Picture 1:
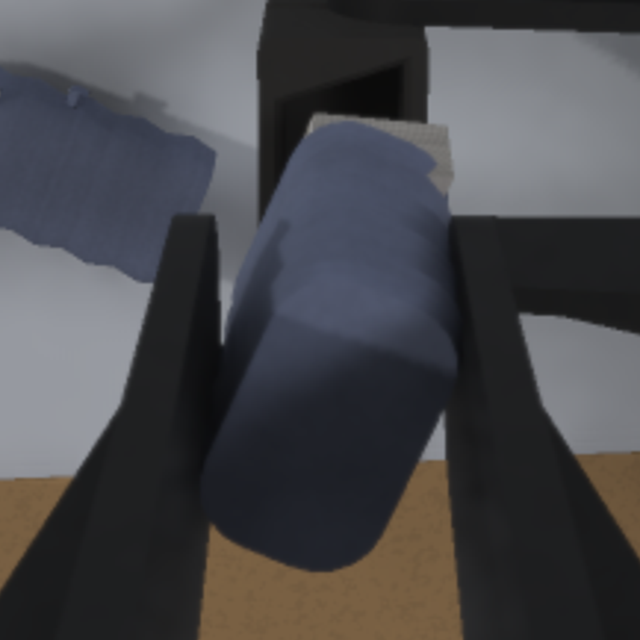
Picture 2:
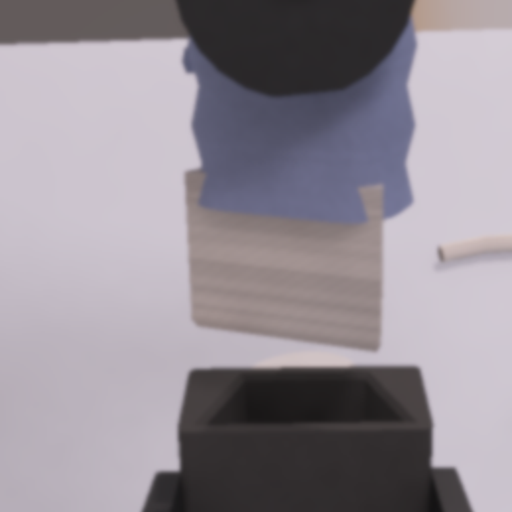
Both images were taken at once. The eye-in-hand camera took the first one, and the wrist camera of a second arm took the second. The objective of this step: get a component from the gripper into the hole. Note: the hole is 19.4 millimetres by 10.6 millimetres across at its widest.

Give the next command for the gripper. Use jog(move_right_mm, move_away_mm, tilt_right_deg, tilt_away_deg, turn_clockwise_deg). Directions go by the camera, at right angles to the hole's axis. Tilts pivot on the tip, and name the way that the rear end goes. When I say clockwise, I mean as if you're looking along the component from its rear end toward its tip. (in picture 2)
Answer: jog(-0.1, 0.0, 0, -1, -23)
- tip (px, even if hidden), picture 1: (342, 199)
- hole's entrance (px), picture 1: (342, 172)
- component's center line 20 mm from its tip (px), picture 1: (336, 286)
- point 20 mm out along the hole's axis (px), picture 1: (343, 250)
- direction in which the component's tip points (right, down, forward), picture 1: [0.00, -0.23, 0.97]
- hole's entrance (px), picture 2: (305, 396)
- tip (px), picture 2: (305, 322)
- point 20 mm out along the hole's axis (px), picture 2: (302, 200)
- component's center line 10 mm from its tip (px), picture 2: (304, 221)
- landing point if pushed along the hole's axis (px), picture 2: (306, 396)
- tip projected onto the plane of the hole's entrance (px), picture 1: (342, 171)
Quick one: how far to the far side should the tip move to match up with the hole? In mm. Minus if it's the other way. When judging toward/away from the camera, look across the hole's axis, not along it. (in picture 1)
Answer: 0.1
